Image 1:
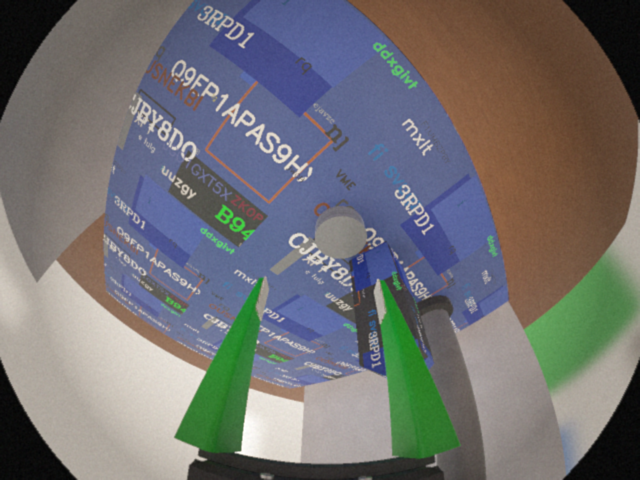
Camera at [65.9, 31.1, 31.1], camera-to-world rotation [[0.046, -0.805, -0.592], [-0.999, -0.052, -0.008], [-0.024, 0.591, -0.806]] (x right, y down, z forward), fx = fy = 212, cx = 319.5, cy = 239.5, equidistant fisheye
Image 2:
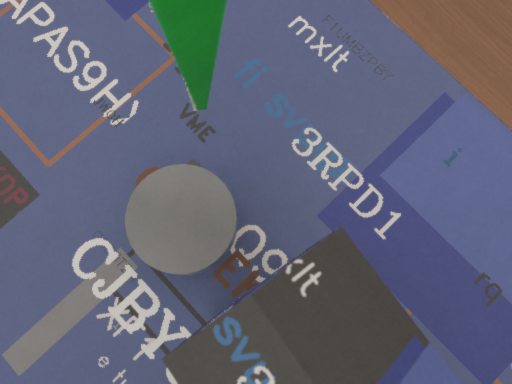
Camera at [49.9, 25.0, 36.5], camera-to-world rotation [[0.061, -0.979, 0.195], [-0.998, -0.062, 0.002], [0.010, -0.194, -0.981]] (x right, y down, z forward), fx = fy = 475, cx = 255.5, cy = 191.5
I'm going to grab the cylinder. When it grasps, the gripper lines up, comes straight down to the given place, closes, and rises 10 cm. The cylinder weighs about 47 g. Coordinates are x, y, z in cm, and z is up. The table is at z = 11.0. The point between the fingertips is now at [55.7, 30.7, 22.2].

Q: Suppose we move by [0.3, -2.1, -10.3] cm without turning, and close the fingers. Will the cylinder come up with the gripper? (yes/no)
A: no

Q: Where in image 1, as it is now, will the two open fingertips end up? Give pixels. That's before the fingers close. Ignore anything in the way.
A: [310, 206] and [377, 208]

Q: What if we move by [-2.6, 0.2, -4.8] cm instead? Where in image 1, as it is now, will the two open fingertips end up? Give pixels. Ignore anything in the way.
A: [279, 262] and [358, 264]

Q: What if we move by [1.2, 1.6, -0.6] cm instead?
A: [243, 262] and [352, 265]

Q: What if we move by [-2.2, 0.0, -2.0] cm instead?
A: [276, 282] and [365, 284]

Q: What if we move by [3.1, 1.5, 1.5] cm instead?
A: [228, 261] and [365, 265]

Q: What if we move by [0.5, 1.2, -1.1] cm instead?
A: [252, 264] and [356, 268]

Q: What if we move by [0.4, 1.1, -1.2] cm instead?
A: [254, 264] and [358, 267]

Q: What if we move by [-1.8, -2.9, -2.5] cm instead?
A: [312, 277] and [398, 277]
